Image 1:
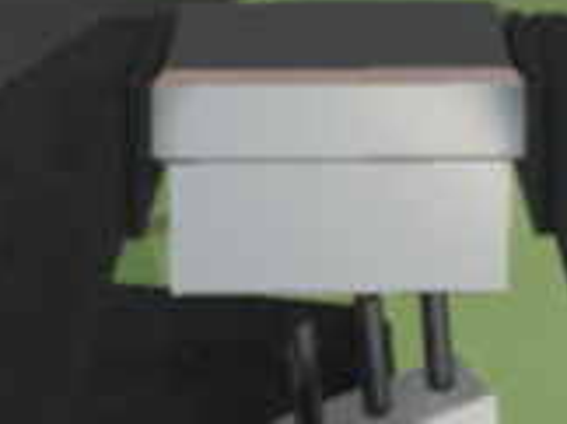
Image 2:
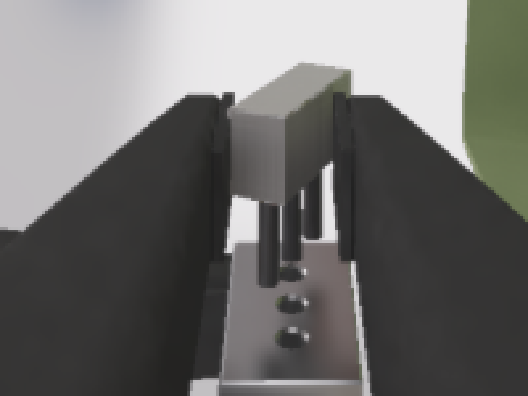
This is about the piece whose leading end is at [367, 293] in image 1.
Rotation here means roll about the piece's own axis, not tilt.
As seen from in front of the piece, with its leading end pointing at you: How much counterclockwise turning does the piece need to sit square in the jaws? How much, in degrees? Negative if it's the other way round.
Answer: -25
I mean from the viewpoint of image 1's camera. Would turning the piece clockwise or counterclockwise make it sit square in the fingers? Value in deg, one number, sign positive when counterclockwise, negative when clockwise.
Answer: -25
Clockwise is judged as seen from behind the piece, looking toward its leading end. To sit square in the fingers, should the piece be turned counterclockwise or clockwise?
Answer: Counterclockwise
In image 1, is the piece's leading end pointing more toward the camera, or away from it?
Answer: Toward
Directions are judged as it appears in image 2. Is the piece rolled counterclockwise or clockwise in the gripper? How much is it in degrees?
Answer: 25° clockwise
